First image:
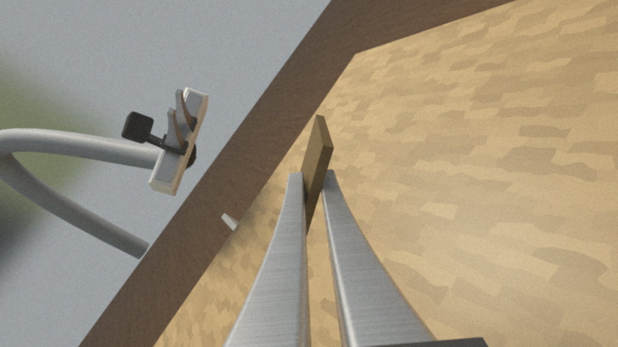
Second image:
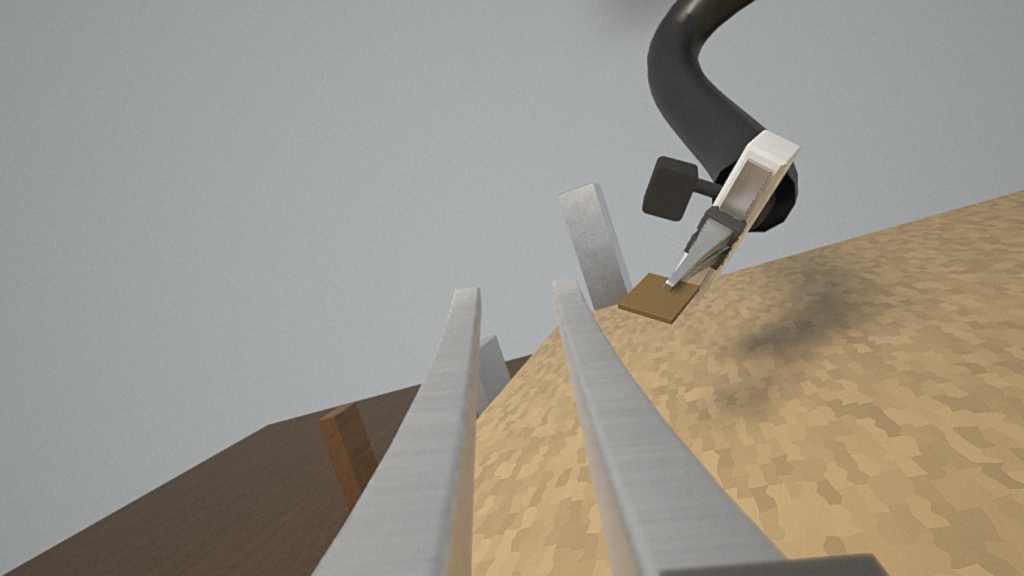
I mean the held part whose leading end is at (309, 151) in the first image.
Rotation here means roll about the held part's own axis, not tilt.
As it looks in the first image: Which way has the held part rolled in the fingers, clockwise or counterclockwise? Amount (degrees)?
clockwise, 20 degrees

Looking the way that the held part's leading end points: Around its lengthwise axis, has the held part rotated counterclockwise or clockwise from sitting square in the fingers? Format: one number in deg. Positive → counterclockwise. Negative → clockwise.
-20

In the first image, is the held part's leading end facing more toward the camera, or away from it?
away

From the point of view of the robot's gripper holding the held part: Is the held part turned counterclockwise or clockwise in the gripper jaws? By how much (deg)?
clockwise, 20 degrees
